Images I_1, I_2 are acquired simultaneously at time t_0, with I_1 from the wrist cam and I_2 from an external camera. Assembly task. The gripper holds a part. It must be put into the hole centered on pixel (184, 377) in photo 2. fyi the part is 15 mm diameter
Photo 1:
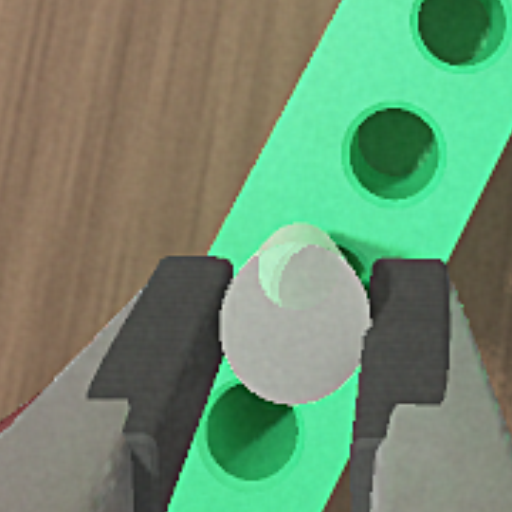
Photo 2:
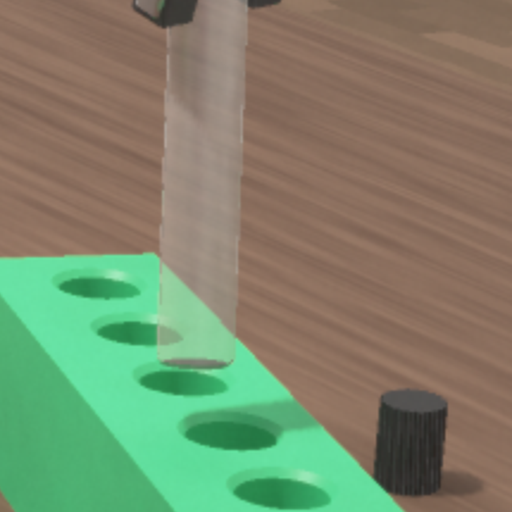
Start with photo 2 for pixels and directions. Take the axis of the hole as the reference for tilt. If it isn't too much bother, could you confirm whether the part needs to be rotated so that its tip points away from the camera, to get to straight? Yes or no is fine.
Yes
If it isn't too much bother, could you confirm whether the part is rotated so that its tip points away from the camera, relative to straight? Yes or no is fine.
No
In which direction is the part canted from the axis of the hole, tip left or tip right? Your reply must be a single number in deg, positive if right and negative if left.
2
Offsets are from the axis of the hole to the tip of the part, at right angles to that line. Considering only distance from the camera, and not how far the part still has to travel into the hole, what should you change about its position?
Move it farther from the camera
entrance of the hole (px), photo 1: (394, 154)
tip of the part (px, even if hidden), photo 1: (299, 265)
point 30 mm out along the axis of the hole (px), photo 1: (392, 173)
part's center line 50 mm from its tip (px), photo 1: (297, 289)
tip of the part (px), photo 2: (195, 363)
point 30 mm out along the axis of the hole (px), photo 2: (194, 235)
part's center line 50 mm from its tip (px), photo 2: (204, 105)
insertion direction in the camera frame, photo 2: [-0.07, 0.97, 0.23]
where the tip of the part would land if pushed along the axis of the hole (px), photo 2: (190, 423)
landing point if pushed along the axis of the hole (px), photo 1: (305, 252)
